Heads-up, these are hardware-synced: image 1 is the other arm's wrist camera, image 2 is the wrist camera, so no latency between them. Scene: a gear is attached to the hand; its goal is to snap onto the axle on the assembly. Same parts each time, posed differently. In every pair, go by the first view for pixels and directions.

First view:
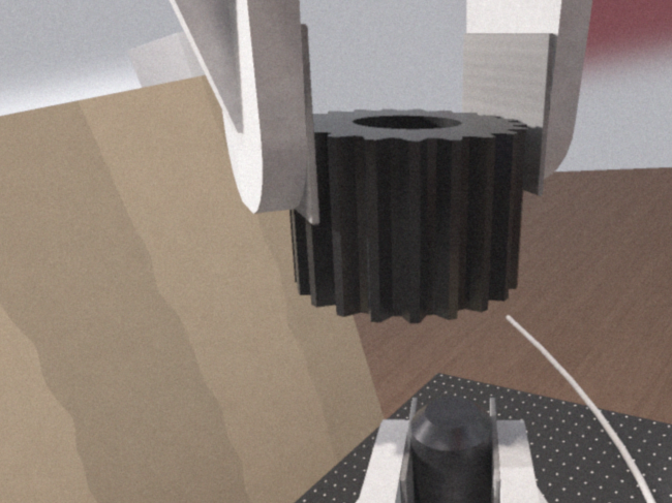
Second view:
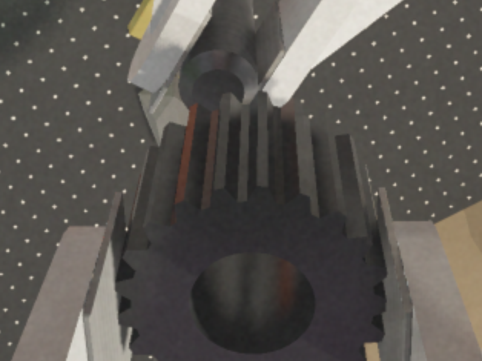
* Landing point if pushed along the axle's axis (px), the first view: [414, 410]

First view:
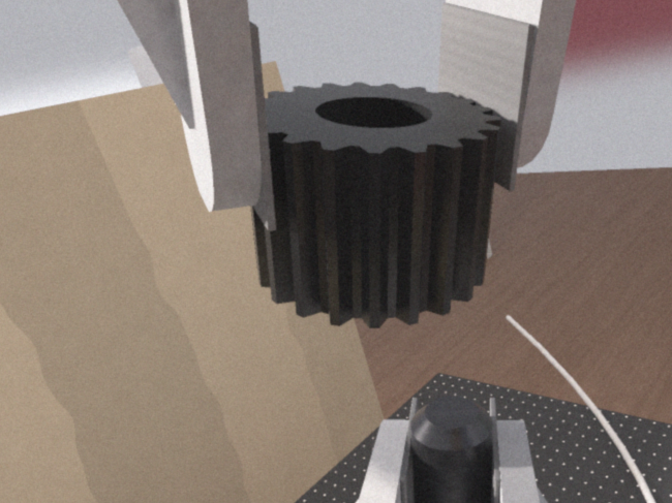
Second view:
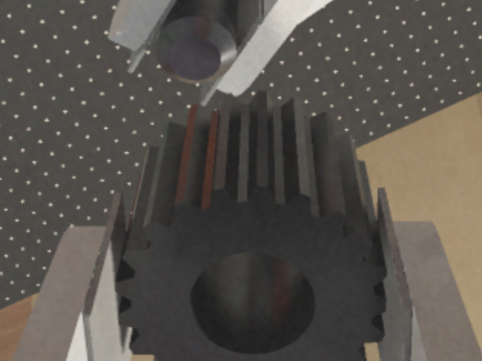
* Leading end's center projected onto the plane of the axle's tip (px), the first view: [384, 413]

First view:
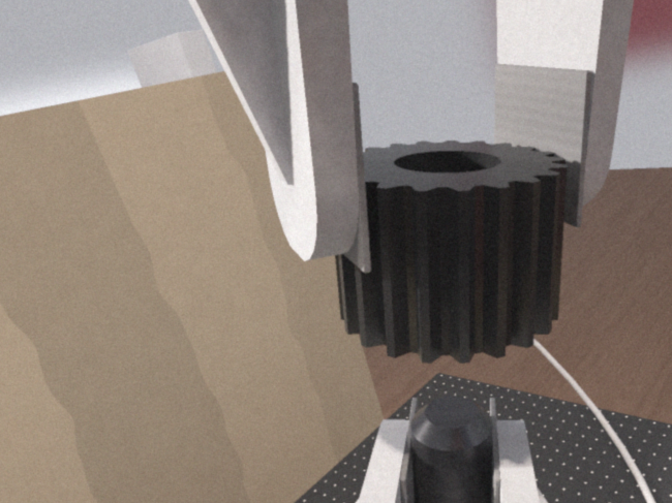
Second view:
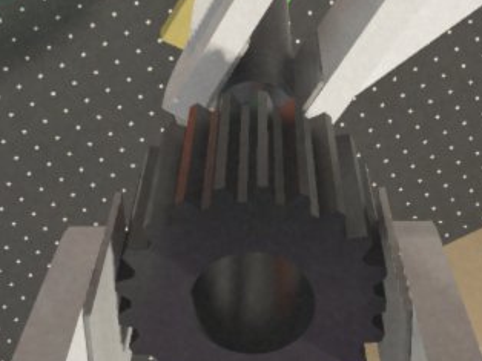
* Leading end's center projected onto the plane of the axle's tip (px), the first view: [451, 411]

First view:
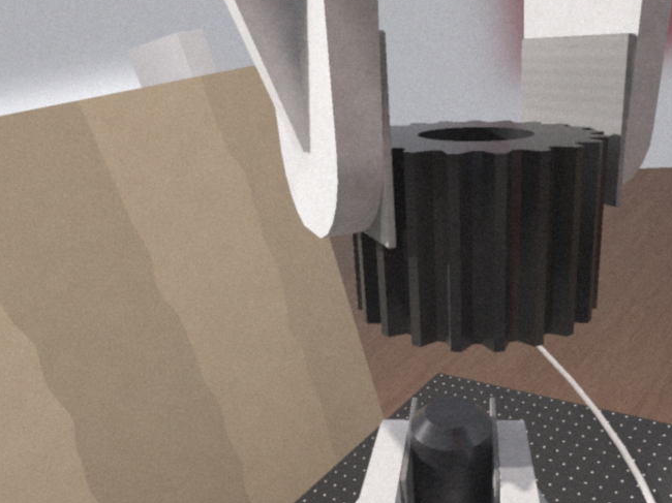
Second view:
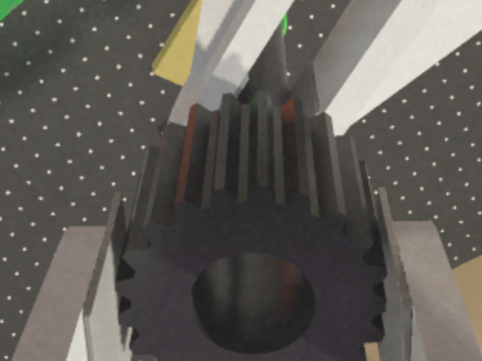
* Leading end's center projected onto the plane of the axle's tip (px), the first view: [476, 436]

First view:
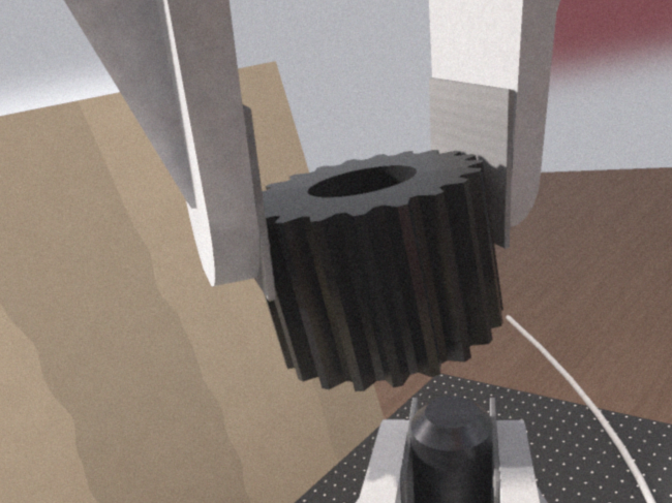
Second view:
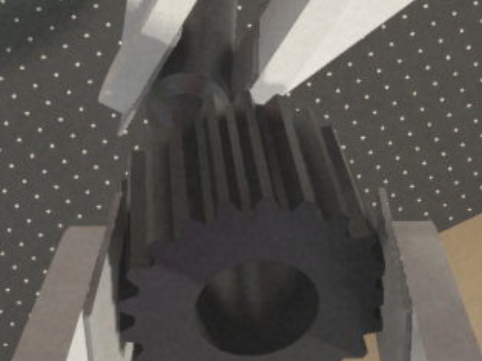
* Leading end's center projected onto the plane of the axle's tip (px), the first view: [399, 422]
